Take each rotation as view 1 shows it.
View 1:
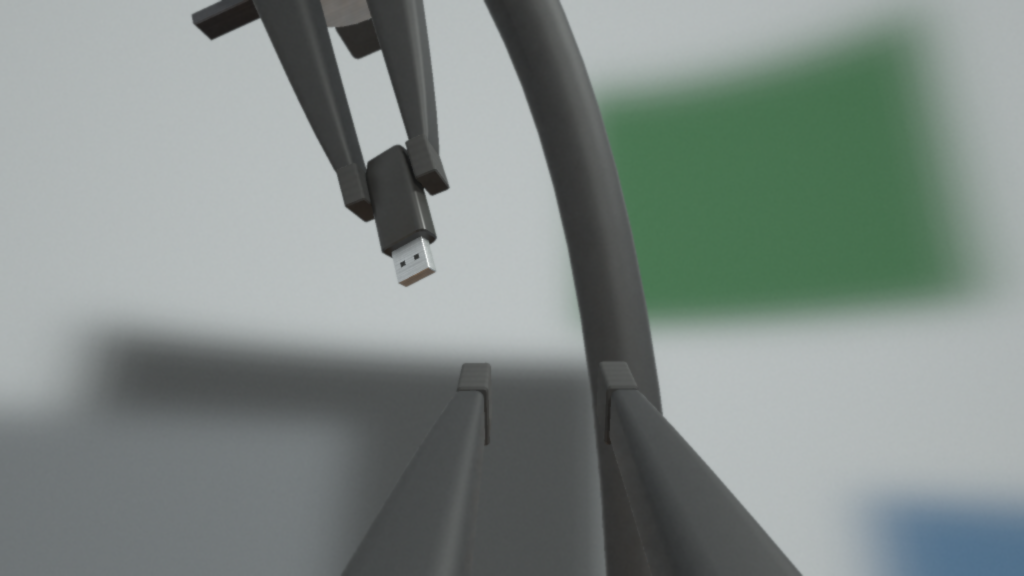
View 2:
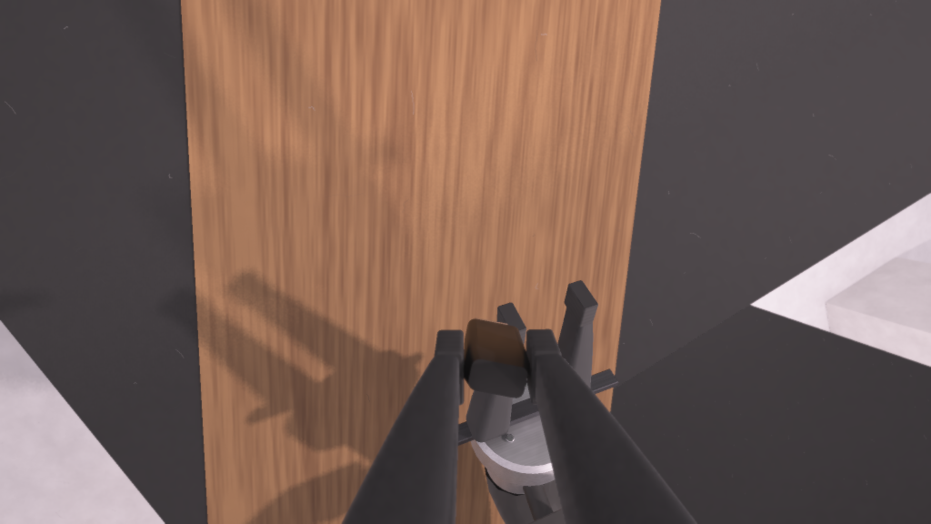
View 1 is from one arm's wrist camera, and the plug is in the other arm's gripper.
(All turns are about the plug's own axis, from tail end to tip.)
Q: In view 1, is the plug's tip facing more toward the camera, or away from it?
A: Toward
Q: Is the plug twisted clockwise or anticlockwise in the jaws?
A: Anticlockwise
